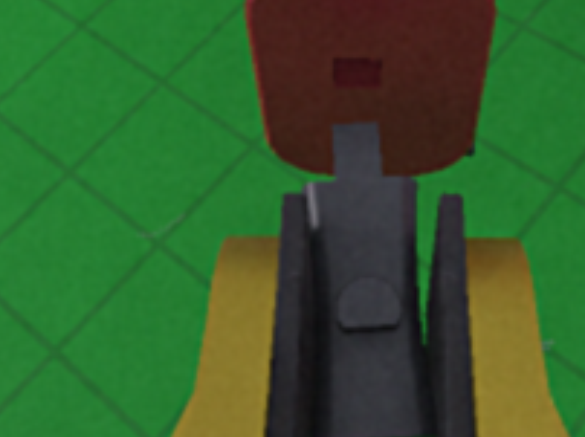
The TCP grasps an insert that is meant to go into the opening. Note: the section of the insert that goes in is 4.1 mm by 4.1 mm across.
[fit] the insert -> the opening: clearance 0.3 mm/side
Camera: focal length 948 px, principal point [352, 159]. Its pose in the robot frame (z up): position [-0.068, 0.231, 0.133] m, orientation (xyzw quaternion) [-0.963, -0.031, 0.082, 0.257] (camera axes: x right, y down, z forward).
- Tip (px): [355, 132]
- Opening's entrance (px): [357, 73]
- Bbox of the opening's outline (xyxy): [332, 58, 381, 87]
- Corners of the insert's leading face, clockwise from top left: [332, 124], [377, 121], [377, 139], [333, 141]
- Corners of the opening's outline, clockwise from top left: [332, 58], [381, 58], [381, 87], [334, 87]
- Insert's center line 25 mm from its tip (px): [373, 409]
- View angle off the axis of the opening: 53 degrees
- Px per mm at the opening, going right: 10.2
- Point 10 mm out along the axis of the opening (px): [355, 160]
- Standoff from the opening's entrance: 7.7 mm
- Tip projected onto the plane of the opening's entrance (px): [356, 65]
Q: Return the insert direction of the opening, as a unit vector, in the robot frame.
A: [-0.09, 1.00, -0.03]
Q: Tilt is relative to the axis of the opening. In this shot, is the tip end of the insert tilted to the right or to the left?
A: It's tilted to the left.
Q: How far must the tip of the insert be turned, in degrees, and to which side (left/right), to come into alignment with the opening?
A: 5 degrees, right
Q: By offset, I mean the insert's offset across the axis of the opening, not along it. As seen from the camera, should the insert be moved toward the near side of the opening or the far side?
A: far
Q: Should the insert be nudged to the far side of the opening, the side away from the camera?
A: Yes
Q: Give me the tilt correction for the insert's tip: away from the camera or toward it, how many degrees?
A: Away from the camera, 11°
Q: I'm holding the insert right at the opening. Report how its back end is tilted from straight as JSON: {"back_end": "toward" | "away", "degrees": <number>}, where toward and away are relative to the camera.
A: {"back_end": "away", "degrees": 11}
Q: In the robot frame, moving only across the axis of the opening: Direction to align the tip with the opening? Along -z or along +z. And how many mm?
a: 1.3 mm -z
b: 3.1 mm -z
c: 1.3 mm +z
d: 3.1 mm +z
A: a
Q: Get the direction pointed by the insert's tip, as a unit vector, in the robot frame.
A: [-0.14, 0.98, 0.16]
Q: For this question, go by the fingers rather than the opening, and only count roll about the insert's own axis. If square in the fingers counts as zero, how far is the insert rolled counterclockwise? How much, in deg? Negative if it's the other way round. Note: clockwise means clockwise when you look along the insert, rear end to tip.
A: 0
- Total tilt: 12 degrees
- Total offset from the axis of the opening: 1.3 mm
